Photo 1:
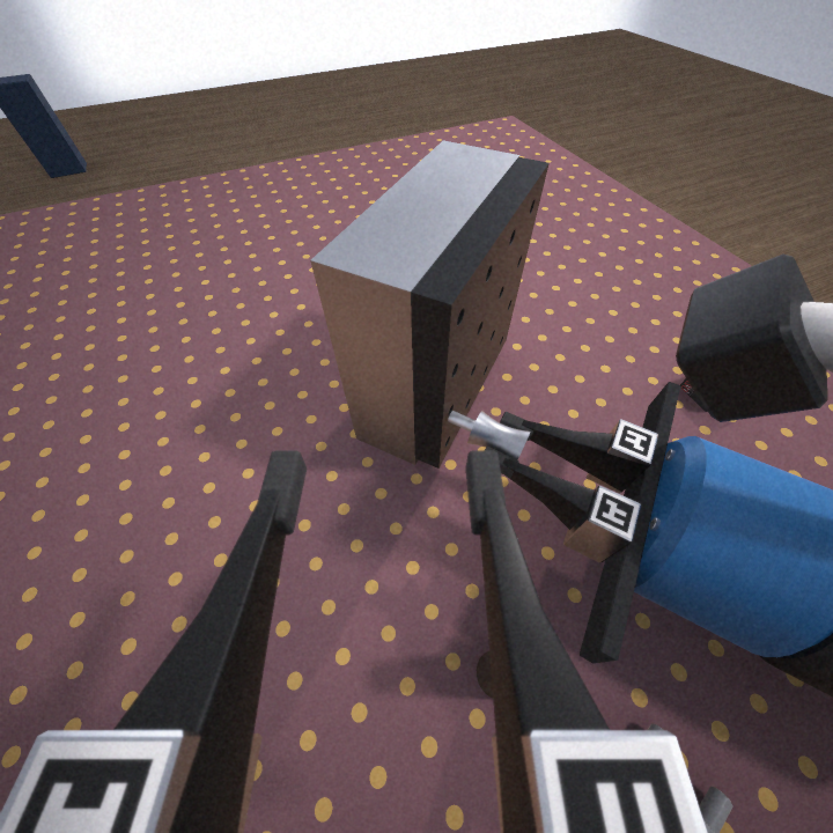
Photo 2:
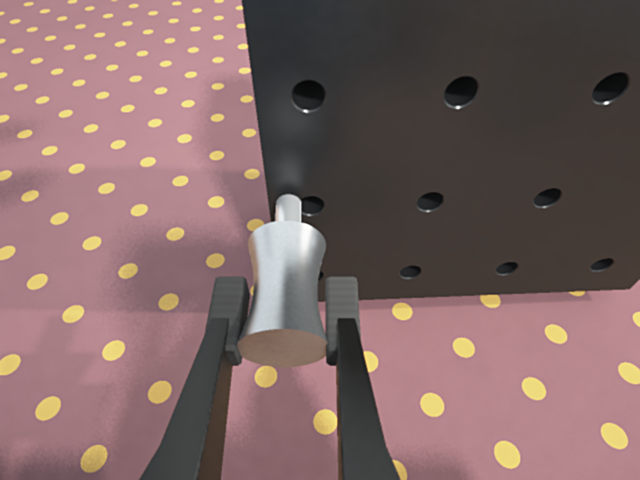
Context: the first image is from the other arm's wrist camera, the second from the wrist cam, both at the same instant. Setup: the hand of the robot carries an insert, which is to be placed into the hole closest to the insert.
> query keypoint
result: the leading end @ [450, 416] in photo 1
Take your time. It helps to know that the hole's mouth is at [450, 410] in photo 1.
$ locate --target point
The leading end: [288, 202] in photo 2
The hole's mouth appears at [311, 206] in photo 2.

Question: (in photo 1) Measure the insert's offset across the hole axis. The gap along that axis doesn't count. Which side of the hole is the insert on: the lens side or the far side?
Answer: the lens side
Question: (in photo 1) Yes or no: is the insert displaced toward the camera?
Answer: Yes
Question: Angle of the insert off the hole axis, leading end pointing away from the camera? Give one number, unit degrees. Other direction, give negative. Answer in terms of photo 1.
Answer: -1
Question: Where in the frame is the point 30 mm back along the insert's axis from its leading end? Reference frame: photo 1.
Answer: [507, 441]
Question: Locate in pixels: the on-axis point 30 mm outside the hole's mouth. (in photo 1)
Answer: [506, 432]
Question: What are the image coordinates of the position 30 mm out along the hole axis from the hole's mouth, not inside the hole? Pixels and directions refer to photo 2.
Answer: [315, 308]
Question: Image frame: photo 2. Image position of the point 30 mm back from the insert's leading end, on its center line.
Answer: [284, 312]
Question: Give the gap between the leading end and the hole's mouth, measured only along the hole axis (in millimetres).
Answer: 1.9 mm
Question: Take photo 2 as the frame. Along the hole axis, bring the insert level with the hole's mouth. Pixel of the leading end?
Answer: [288, 197]
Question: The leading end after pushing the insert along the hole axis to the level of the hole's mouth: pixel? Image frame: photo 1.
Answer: [446, 414]
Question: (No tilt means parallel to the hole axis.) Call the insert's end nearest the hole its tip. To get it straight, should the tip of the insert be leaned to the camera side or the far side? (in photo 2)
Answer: Lean it 2° to the far side.
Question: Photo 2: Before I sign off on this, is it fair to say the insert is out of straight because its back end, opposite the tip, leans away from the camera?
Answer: Yes
